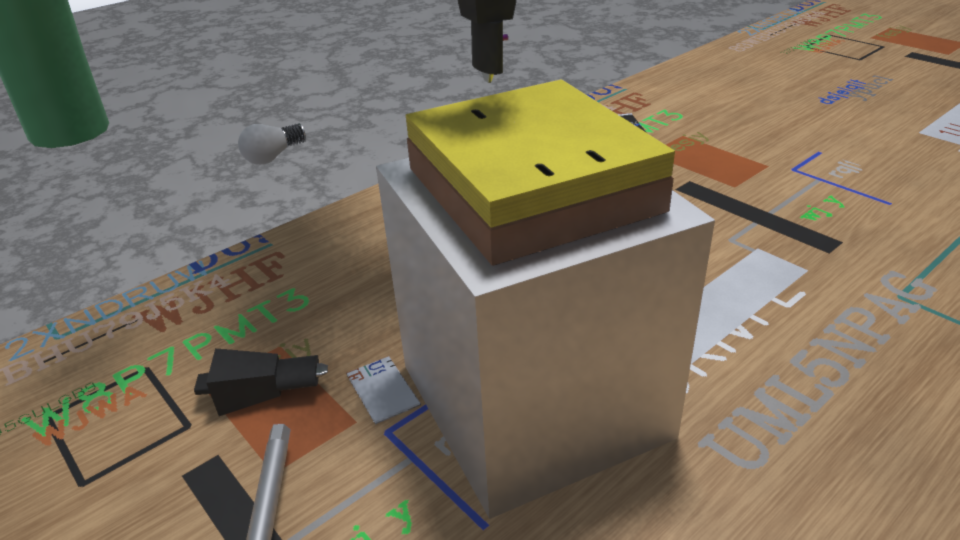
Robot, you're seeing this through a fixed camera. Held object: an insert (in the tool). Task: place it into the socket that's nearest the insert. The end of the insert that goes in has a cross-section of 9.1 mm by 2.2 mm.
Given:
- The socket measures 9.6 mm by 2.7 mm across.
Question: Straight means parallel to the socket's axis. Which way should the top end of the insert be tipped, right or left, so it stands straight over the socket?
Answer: It should be tipped left.
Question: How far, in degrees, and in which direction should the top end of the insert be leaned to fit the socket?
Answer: 2° to the left
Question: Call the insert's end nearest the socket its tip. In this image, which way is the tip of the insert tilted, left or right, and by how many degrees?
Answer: Left, 2 degrees
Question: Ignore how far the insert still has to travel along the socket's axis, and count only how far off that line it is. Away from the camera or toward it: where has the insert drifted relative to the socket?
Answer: Away from it
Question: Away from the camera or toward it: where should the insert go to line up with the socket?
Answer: Toward it
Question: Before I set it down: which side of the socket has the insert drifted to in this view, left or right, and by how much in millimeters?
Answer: Right, 4 millimeters
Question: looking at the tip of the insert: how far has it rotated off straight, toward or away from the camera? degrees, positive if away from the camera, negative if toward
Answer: -4°
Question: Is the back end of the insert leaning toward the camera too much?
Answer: No
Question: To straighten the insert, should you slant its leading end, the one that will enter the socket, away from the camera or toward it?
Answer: away
